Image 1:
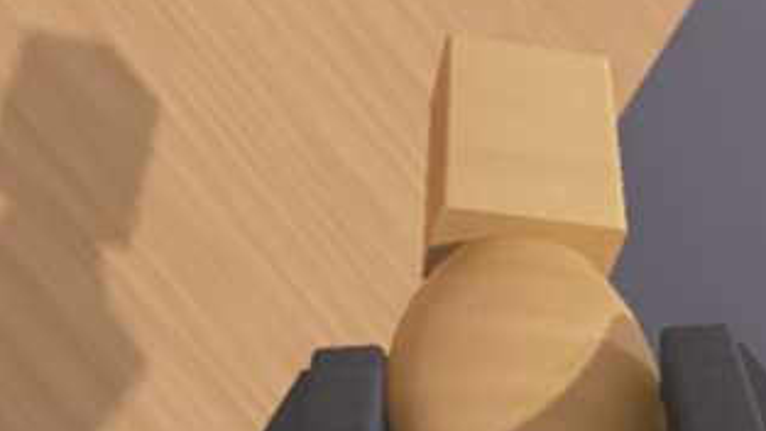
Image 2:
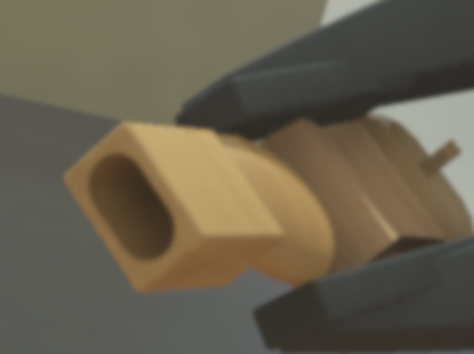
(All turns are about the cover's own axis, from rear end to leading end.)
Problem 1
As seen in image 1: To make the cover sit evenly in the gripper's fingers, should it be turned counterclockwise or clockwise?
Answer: Counterclockwise
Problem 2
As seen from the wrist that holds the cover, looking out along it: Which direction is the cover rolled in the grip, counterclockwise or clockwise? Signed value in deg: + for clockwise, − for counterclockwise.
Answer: 14
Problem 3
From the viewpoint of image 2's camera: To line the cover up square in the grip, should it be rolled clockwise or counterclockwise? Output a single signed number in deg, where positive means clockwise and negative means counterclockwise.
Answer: 14
